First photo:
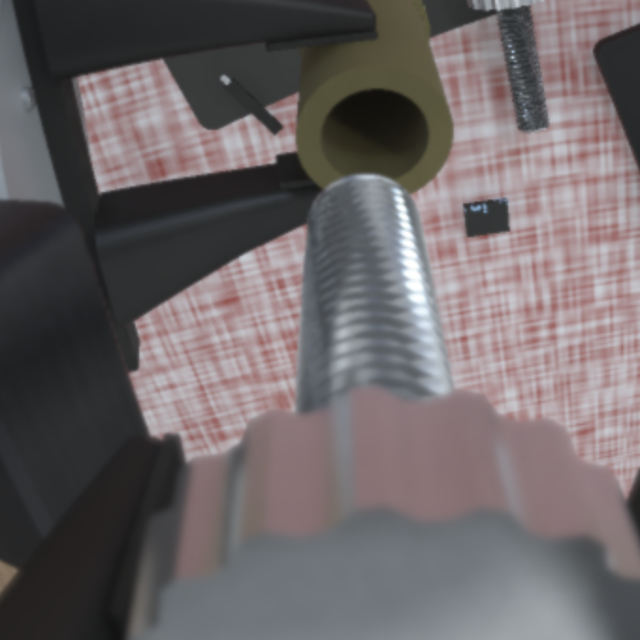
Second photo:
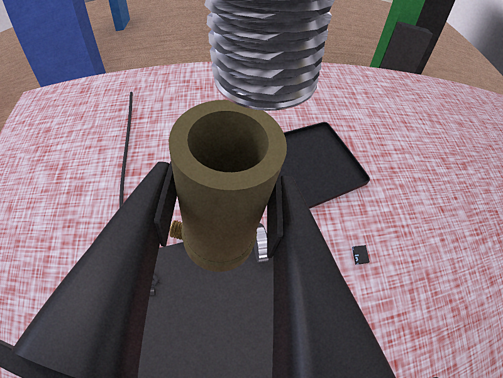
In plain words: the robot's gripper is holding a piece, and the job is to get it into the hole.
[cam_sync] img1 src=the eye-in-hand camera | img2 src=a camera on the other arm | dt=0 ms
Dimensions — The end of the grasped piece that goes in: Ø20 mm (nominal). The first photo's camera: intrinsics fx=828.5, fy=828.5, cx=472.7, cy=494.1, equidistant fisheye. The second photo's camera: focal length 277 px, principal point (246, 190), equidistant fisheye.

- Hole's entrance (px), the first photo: (374, 137)
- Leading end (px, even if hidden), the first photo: (363, 222)
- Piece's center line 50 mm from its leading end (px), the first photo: (374, 392)
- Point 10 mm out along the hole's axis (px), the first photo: (377, 161)
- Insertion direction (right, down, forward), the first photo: [-0.14, -0.77, 0.62]
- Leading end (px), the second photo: (265, 78)
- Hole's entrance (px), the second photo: (228, 138)
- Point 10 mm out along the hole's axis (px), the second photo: (231, 109)
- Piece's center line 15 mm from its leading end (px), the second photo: (269, 5)
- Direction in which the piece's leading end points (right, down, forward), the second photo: [0.01, 0.51, 0.86]
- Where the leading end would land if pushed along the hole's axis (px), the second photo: (250, 151)
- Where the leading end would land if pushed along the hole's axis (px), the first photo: (358, 163)

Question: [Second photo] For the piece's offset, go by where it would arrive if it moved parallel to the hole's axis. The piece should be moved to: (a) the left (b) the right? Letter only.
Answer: a

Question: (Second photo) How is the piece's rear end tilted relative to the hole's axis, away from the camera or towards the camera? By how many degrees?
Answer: Towards, 1°

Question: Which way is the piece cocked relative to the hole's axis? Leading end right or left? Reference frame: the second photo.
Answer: Right

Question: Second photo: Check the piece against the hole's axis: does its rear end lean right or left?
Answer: Left

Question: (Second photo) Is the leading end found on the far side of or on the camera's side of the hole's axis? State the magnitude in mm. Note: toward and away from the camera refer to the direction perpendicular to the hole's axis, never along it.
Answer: Camera's side, 3.0 mm

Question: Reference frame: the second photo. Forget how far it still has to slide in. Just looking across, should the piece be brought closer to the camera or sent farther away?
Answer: farther away

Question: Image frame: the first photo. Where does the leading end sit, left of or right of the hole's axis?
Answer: Left

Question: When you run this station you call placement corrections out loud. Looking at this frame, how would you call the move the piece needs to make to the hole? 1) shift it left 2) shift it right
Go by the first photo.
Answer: 2

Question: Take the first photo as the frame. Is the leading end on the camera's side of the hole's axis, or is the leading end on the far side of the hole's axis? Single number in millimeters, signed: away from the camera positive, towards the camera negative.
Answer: 5.5
